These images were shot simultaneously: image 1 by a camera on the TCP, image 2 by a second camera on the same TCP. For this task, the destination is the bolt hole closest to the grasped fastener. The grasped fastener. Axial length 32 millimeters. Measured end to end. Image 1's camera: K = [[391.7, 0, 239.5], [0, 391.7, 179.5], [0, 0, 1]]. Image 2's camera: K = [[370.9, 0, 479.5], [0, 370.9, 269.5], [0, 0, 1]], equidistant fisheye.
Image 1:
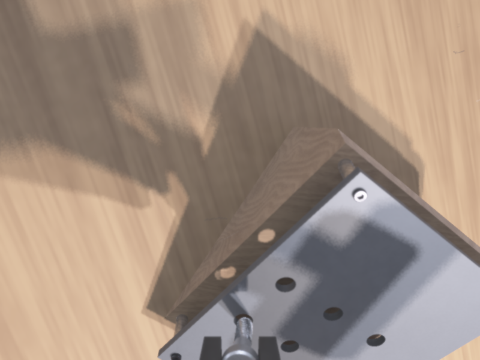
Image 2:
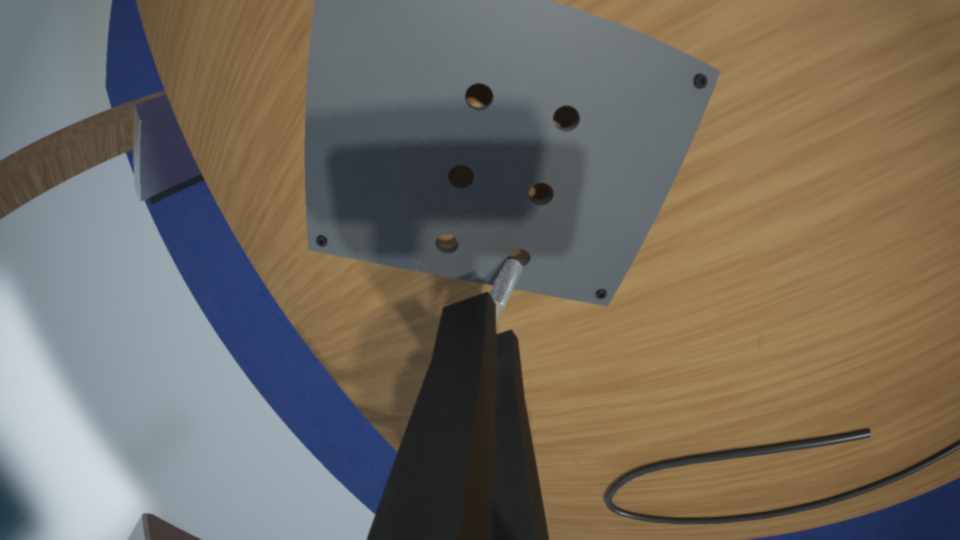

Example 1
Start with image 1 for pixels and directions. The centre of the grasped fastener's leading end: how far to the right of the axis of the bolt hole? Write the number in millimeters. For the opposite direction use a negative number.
0.5
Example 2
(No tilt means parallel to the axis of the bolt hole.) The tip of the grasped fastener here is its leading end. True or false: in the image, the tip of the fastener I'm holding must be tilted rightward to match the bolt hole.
False
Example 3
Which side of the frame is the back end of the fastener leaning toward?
Left
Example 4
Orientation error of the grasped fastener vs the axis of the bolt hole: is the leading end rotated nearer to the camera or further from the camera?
further
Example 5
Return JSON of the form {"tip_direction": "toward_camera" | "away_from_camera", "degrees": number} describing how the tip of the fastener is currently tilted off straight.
{"tip_direction": "away_from_camera", "degrees": 28}
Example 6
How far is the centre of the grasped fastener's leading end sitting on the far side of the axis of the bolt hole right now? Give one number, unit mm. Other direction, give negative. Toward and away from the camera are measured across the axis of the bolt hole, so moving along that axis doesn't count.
-1.7
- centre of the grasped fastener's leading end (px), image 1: (244, 325)
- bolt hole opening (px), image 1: (243, 320)
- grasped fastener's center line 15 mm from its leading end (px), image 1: (242, 343)
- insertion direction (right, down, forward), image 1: [0.00, -0.50, 0.87]
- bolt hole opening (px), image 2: (519, 258)
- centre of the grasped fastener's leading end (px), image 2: (514, 265)
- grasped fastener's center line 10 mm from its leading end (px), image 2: (502, 289)
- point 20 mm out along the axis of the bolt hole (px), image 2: (523, 300)
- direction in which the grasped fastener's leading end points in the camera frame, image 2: [0.41, -0.74, 0.53]
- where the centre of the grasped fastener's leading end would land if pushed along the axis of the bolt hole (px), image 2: (513, 258)
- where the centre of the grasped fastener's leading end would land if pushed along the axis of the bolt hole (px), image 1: (244, 317)
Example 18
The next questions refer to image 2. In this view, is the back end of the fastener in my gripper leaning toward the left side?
Yes
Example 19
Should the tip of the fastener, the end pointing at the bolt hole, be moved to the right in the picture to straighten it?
No
